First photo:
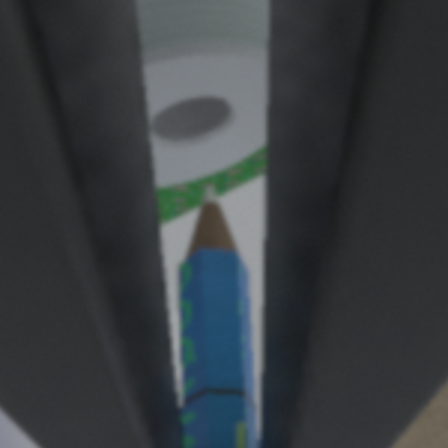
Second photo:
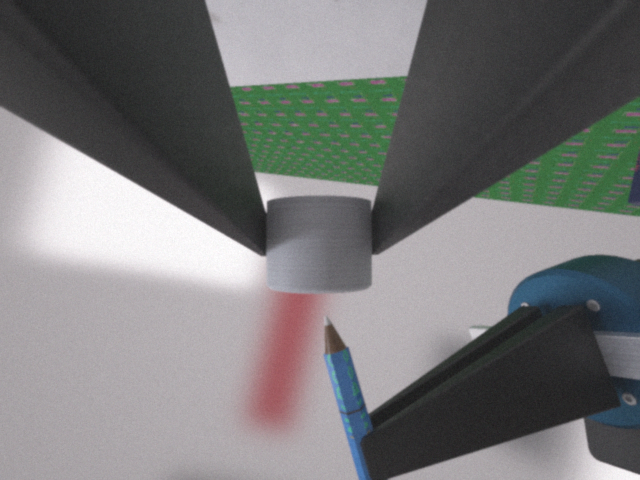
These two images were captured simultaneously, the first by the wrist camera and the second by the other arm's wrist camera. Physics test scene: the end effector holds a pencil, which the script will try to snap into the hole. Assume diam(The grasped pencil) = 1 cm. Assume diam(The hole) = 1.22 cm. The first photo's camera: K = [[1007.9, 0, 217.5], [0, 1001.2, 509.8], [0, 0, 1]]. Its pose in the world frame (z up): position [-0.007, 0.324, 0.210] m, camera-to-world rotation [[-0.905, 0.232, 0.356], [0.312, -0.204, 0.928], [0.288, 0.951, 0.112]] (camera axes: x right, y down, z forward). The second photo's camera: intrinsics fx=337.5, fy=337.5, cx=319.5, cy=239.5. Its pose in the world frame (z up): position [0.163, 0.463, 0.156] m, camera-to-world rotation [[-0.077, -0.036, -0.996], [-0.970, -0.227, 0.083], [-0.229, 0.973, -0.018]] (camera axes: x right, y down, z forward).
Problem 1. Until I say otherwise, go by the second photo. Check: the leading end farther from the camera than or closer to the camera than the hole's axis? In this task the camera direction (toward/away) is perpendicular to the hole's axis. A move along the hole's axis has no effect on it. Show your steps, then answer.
The second photo: leading end at (325, 315), hole at (318, 285)
The first photo: leading end at (209, 188), hole at (191, 122)
Let g be the gap along the axis, d the offset away from the second photo's camera, and s the offset to the right in the second photo
s ≈ 2.6 mm
In the second photo it looks 11.5 mm out along the axis: 0.99 g - 0.12 d = 11.5
In the first photo it looks 0.3 mm across the axis (right is positive): 0.97 d - 0.22 s = 0.3
Solving: g = 11.7 mm, d = 0.9 mm
Final answer: Farther
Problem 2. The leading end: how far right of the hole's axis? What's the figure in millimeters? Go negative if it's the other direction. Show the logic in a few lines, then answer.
Leading end at (325, 315), hole at (318, 285)
Gap along the axis ≈ 11.7 mm
Pushed straight in, it lands at (325, 285)
Its miss has a component of 6.8 px right
Scale that way ≈ 2.64 px/mm
Offset = 6.8 / 2.64 = 2.6 mm
Final answer: 2.6
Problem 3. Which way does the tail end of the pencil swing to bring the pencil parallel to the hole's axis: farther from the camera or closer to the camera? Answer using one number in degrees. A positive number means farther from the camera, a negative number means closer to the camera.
6
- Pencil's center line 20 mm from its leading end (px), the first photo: (214, 310)
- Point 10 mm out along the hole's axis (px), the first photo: (207, 186)
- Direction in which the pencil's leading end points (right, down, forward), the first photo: [-0.04, -0.94, 0.34]
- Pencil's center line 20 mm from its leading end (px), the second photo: (341, 368)
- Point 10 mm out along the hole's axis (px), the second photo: (319, 311)
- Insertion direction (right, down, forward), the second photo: [0.00, -1.00, 0.01]
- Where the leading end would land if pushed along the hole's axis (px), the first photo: (190, 113)
